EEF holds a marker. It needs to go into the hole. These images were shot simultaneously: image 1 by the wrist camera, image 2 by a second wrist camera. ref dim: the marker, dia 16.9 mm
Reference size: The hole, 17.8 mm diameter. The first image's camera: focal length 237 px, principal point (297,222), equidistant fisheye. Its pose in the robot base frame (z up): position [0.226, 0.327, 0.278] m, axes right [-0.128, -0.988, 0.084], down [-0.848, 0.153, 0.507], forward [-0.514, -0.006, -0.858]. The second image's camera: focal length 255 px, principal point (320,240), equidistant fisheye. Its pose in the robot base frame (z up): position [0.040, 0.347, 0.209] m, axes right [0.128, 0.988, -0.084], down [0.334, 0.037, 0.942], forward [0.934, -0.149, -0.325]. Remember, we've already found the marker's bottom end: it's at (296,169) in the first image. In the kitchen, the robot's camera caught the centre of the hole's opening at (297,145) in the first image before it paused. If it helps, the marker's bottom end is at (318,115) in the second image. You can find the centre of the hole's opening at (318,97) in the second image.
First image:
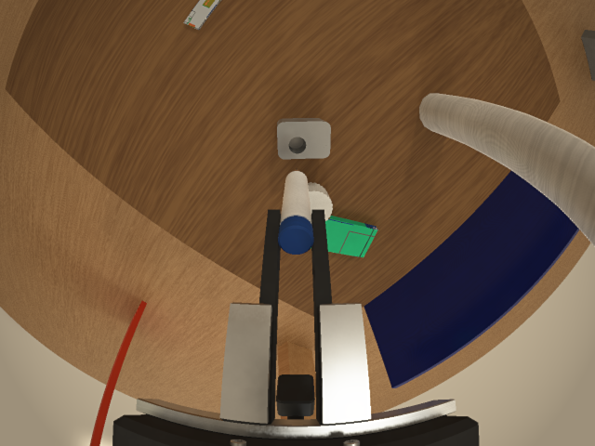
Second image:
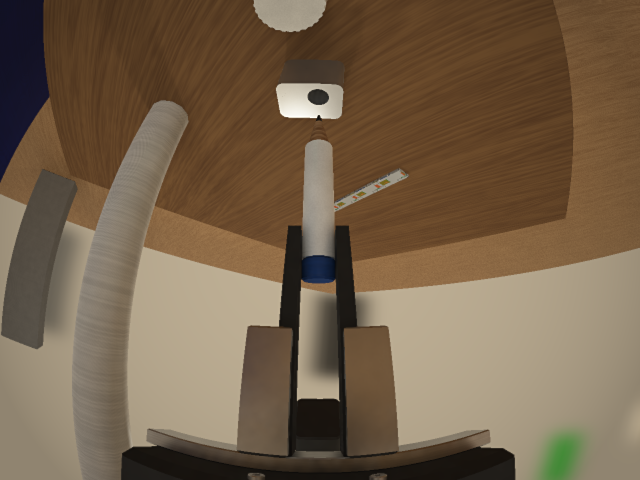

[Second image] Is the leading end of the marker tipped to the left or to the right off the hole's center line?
Left
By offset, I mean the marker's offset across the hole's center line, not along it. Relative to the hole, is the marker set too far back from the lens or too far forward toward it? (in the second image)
Too far forward toward the lens, 15 mm.
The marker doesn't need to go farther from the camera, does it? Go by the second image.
Yes, it does.
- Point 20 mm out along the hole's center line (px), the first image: (299,149)
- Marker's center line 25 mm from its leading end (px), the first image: (296,179)
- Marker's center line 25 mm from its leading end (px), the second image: (318,142)
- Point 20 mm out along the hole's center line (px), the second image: (315,112)
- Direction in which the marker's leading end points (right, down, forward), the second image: [0.00, -0.95, 0.32]
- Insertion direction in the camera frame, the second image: [0.08, -0.94, 0.33]
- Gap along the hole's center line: 38 mm
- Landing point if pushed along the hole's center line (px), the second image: (323,84)
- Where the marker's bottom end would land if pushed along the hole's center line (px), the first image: (293,158)
